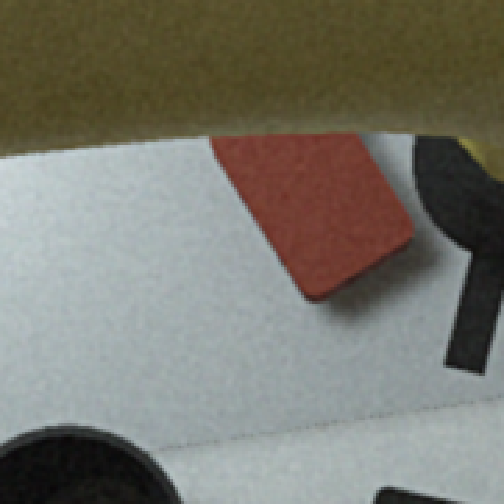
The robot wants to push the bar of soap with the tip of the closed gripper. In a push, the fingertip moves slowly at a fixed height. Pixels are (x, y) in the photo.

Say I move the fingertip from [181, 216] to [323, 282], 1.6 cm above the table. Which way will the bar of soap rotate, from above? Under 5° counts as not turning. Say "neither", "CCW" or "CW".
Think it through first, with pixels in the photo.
In the photo, it goes mostly right.
The center of mass is at [311, 188].
The push's line passes below the center of mass.
Pushing right, below the center of mass, turns it counterclockwise.
Answer: CCW
